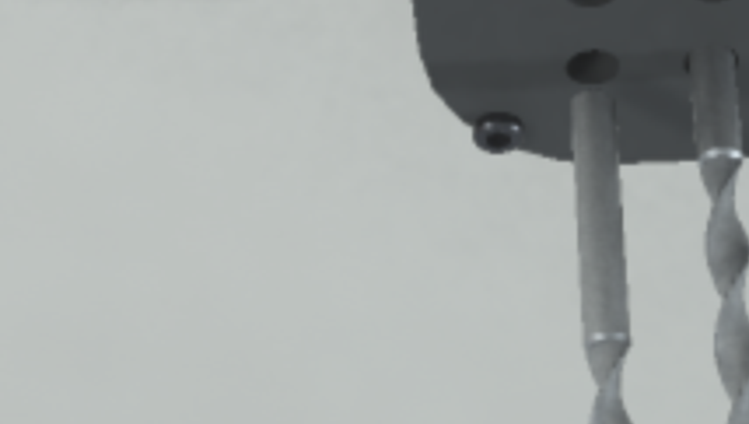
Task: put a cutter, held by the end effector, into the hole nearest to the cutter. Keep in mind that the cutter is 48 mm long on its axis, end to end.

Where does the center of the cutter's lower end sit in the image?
(592, 100)
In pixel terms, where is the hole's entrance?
(592, 67)
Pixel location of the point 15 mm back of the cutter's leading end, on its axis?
(602, 267)
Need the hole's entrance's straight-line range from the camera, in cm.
15.2 cm
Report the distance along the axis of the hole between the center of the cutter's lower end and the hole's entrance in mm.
3 mm
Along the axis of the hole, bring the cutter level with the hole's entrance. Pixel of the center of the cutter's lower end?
(591, 67)
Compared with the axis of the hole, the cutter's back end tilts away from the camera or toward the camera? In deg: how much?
0°
